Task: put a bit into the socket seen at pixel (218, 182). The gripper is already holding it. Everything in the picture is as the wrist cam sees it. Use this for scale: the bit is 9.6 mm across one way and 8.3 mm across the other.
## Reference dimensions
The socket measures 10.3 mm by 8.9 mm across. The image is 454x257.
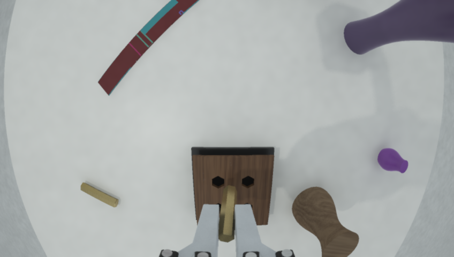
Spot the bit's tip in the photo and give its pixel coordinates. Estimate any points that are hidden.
(230, 189)
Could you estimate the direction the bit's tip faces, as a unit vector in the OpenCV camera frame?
[0.07, -0.39, 0.92]
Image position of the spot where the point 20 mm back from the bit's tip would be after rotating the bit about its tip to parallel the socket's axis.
(230, 204)
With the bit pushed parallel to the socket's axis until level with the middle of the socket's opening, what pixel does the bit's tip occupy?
(230, 185)
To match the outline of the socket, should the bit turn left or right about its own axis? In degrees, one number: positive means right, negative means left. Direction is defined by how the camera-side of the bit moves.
16
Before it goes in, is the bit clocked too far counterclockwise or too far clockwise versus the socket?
counterclockwise
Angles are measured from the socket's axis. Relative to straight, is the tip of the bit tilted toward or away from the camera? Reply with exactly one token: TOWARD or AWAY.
TOWARD
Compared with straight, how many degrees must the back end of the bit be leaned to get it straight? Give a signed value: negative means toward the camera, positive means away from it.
-13°
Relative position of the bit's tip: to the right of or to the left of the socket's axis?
right
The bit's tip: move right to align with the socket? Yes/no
no
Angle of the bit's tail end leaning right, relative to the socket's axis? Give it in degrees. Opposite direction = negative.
-4
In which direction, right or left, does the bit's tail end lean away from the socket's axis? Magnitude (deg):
4 deg left
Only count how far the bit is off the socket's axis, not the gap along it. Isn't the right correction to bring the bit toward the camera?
Yes
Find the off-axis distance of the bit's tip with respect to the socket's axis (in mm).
9.1
